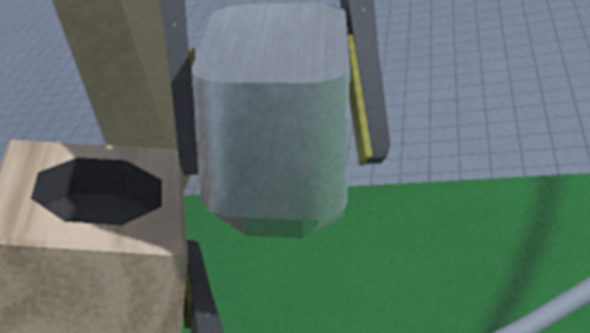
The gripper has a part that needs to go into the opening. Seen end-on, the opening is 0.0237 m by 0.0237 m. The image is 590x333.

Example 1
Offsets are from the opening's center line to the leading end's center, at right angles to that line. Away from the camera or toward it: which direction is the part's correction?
Away from the camera.

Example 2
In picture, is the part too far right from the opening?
Yes

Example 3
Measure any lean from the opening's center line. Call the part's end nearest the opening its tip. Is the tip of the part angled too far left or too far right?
Too far right
